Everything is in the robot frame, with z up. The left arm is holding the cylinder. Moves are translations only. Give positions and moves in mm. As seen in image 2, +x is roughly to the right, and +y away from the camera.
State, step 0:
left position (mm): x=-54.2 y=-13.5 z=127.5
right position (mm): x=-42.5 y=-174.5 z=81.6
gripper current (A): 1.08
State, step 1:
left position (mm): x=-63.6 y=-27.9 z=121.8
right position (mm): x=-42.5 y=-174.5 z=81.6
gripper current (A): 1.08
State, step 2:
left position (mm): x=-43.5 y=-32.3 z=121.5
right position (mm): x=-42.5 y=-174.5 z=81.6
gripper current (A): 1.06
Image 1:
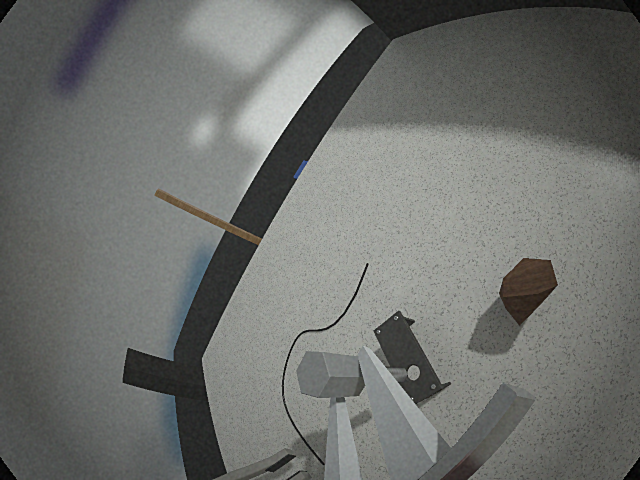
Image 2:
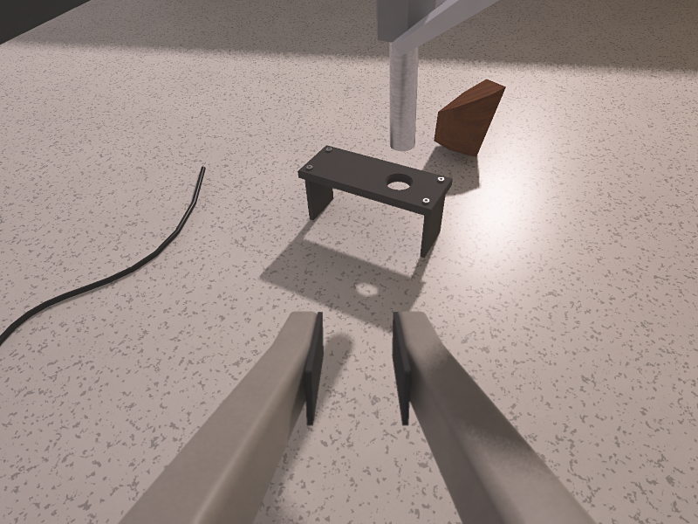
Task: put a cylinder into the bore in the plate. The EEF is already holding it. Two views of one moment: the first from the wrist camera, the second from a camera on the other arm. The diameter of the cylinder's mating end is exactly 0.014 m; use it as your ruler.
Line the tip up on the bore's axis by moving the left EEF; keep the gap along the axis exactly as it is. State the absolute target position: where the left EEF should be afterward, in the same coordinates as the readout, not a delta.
x=-44.4 y=-32.3 z=121.5
